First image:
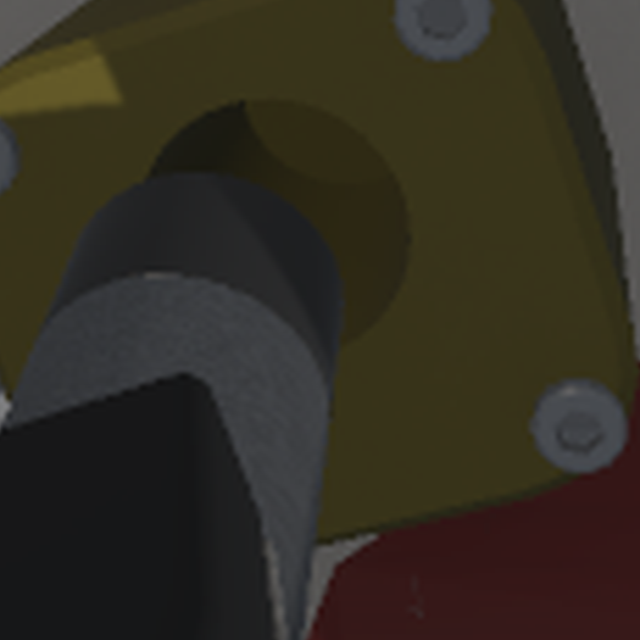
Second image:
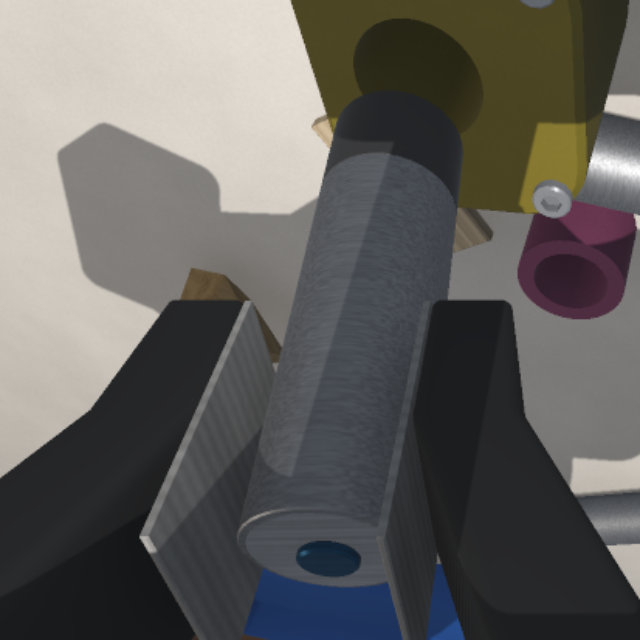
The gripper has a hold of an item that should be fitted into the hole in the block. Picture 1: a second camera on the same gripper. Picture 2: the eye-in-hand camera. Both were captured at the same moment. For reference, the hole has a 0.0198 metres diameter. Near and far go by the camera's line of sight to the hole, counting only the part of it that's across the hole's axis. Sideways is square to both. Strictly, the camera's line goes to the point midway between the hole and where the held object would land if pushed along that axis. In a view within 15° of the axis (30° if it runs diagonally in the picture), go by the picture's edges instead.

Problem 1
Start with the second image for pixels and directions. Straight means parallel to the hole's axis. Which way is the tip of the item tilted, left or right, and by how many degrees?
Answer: Left, 9.2 degrees

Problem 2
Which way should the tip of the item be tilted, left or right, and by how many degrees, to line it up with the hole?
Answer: Right, 9.2 degrees

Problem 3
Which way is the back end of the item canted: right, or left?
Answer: It's canted right.

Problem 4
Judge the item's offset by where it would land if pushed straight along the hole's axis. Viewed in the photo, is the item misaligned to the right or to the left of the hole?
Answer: Right

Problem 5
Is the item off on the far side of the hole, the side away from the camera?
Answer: Yes
